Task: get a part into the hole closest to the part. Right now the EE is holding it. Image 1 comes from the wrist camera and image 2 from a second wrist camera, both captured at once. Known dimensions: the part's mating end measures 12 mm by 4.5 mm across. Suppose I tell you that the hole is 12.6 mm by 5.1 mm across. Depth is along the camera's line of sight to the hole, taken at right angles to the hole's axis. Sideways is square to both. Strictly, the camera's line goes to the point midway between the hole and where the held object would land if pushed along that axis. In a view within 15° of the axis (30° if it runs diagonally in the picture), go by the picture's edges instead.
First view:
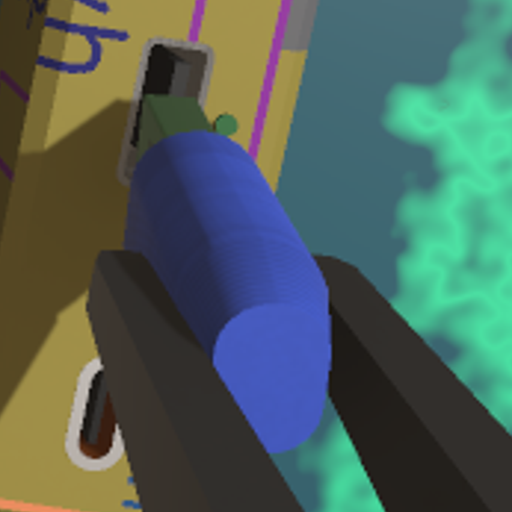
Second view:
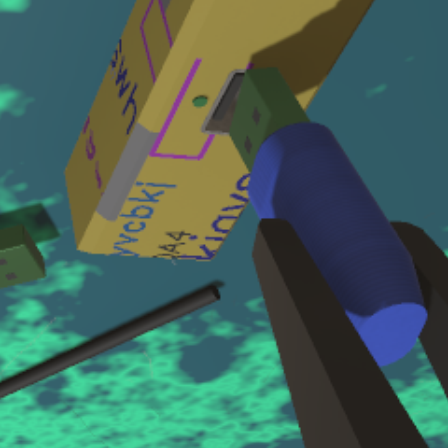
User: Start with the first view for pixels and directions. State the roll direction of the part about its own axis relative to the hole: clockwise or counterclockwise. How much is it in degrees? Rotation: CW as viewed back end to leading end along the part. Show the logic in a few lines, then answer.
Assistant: Across its leading end, its midline runs from (135, 156) to (188, 160)
Matched to the hole, that would run from (136, 153) to (188, 163)
So it's rolled about 7° counterclockwise
=> Counterclockwise, 7°
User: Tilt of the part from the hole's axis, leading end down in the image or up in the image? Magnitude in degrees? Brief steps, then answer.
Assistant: Leading end at (162, 158)
30 mm back along its center line: (239, 319)
If it were straight, that would be at (294, 272)
The difference has a component of 49.0 px down in the image
At about 13.19 px/mm, that's 49.0 / 13.19 = 3.7 mm
Its back end leans asin(3.7 / 30) = 7° that way, so its leading end points up in the image
=> Up, 7°
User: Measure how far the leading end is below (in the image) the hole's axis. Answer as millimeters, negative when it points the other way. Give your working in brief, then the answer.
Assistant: Leading end at (162, 158), hole at (165, 115)
Gap along the axis ≈ 2.3 mm
Pushed straight in, it lands at (154, 151)
Its miss has a component of 35.8 px down in the image
Scale that way ≈ 10.84 px/mm
Offset = 35.8 / 10.84 = 3.3 mm
=> 3.3
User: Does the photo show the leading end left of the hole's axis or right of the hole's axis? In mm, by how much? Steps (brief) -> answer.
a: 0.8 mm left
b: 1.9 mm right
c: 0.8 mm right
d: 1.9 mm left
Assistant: Leading end at (162, 158), hole at (165, 115)
Gap along the axis ≈ 2.3 mm
Pushed straight in, it lands at (154, 151)
Its miss has a component of 9.4 px left
Scale that way ≈ 11.32 px/mm
Offset = 9.4 / 11.32 = 0.8 mm
=> a
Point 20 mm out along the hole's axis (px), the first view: (247, 179)
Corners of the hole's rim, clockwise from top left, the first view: (151, 42), (208, 51), (179, 187), (122, 178)
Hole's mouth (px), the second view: (236, 103)
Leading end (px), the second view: (251, 100)
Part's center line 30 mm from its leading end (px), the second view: (351, 273)
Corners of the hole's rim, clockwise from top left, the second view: (235, 71), (271, 74), (237, 133), (203, 130)
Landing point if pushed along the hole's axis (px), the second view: (247, 87)
